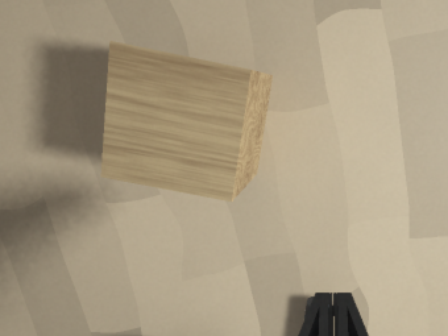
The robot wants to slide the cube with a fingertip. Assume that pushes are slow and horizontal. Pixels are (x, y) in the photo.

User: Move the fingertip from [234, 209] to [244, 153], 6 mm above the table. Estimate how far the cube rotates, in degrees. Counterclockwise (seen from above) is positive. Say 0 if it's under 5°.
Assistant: 18
